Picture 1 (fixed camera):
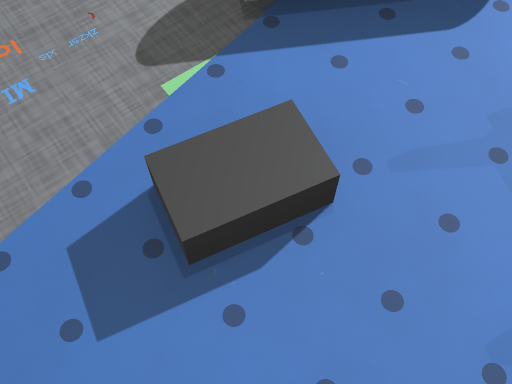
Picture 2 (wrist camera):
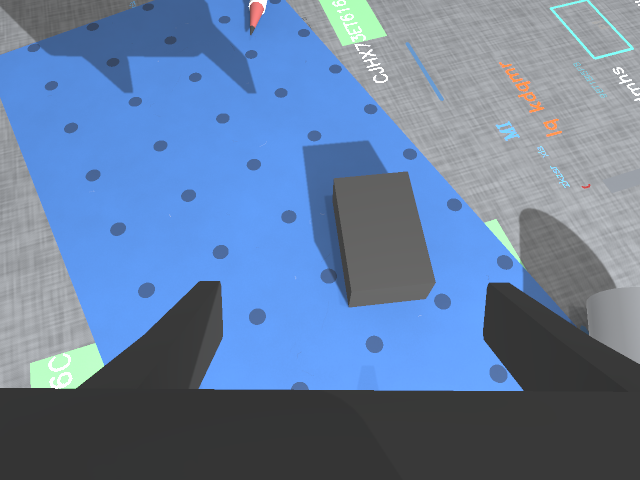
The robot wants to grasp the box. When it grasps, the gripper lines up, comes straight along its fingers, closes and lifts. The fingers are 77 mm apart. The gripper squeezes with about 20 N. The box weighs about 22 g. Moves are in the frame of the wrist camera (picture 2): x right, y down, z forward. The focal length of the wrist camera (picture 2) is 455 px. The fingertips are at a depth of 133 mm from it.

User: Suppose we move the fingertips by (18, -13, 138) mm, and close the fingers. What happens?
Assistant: It's held firmly, and lifts cleanly.

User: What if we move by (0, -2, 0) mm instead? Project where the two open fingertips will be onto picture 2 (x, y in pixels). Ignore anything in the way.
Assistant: (222, 303) and (484, 304)

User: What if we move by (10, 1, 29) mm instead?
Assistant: (266, 299) and (482, 300)
